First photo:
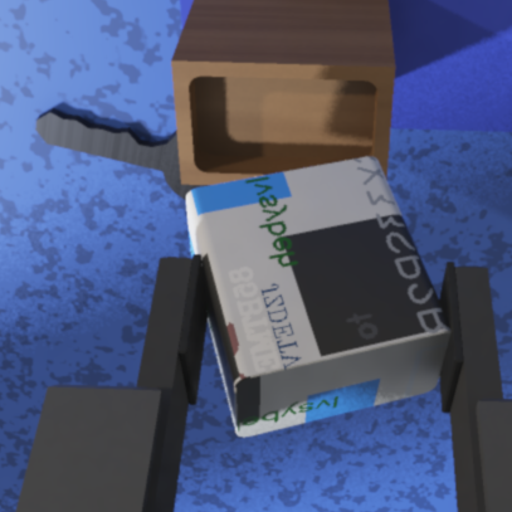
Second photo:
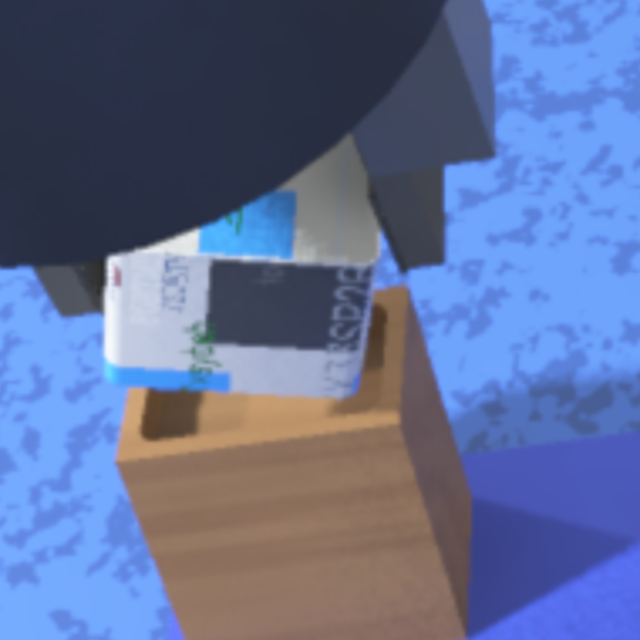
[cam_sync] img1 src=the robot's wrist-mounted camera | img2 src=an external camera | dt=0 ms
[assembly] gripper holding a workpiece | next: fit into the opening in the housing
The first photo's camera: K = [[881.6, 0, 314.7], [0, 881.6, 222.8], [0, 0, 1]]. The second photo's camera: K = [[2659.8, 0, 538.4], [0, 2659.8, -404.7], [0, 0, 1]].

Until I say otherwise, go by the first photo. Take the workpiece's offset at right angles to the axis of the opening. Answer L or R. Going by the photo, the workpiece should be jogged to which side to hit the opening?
L
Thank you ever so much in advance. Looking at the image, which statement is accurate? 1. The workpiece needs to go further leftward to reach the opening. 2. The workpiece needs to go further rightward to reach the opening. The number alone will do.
1
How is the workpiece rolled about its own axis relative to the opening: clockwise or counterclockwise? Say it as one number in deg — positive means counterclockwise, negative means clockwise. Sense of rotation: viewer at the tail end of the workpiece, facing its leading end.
0
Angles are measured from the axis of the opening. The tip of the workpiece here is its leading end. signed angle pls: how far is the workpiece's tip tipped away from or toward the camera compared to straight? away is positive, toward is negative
-16°
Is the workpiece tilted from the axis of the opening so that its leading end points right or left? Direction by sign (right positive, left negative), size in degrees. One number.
-19
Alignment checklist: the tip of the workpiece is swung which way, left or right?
left
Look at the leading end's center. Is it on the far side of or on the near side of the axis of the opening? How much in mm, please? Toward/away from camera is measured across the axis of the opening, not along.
Far side, 6.5 mm
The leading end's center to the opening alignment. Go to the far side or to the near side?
Near side
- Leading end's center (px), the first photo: [282, 208]
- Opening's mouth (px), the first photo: [283, 128]
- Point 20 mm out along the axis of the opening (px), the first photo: [276, 190]
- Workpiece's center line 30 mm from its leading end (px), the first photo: [334, 360]
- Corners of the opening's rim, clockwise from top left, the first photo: [187, 75], [378, 81], [372, 177], [194, 172]
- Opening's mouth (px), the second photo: [265, 370]
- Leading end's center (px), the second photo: [237, 324]
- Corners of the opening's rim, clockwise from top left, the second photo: [156, 333], [388, 301], [379, 410], [137, 443]
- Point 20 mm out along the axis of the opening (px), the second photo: [227, 262]
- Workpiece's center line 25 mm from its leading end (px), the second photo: [245, 226]
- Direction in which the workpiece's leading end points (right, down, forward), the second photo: [-0.12, 0.68, 0.72]
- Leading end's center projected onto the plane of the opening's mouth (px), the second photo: [265, 407]
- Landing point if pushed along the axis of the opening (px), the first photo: [287, 160]
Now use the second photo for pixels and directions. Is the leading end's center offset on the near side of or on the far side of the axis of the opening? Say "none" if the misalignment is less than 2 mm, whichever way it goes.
Near side
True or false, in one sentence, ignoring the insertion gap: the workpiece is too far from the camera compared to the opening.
False, it is not too far from the camera.
